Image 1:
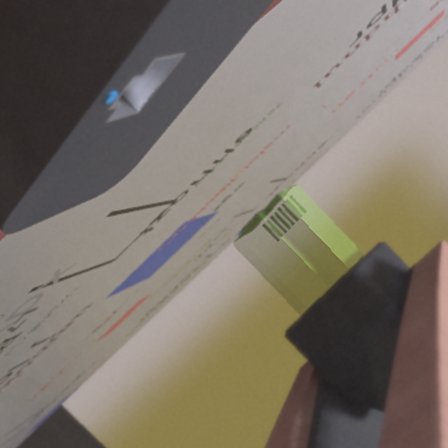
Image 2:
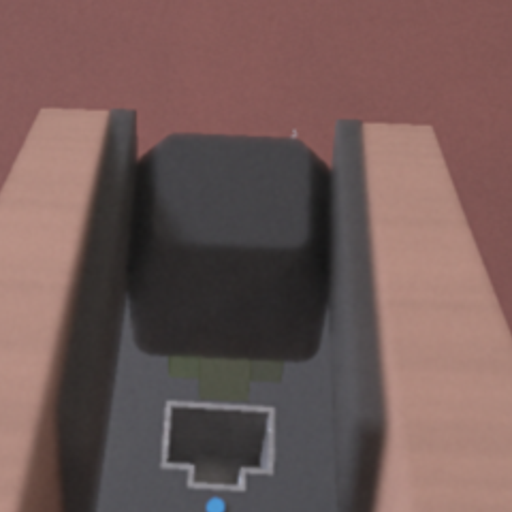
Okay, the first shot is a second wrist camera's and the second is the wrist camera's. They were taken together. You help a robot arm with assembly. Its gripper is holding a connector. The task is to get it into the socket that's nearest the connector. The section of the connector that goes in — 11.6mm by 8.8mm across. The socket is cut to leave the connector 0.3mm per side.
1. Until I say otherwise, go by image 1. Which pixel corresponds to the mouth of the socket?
(145, 87)

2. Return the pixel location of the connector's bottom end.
(264, 213)

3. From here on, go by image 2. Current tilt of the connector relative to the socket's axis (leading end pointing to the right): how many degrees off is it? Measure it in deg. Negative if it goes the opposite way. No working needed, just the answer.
2

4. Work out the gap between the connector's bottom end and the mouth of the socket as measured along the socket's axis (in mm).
25 mm

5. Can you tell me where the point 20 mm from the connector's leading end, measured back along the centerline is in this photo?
(229, 266)

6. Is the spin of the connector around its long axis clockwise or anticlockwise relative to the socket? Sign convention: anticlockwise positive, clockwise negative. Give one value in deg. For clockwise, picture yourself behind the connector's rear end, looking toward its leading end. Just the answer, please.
0

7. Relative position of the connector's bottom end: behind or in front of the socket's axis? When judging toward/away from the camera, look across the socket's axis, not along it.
In front

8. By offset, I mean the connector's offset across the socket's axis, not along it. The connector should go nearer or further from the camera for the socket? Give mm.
Further, 1 mm.

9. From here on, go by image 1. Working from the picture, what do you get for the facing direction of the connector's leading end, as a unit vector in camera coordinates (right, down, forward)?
[-0.69, -0.73, -0.04]

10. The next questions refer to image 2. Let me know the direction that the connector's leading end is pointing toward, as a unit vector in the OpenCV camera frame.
[-0.02, 0.58, 0.81]

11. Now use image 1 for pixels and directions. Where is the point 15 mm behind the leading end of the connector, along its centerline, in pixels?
(333, 285)

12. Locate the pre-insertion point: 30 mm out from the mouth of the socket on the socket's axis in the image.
(286, 235)

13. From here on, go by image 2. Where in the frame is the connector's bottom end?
(226, 351)

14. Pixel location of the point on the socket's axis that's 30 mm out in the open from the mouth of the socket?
(233, 322)

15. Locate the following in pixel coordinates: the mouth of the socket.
(218, 437)

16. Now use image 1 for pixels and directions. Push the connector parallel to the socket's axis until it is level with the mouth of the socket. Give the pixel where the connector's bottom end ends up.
(143, 86)

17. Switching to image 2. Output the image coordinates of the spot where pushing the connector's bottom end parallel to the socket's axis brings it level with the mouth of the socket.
(215, 444)

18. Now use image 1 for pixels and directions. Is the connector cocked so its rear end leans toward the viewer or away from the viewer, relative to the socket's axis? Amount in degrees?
Toward, 4 deg

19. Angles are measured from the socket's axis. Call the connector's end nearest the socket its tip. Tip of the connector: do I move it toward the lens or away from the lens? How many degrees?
Toward the lens, 4°
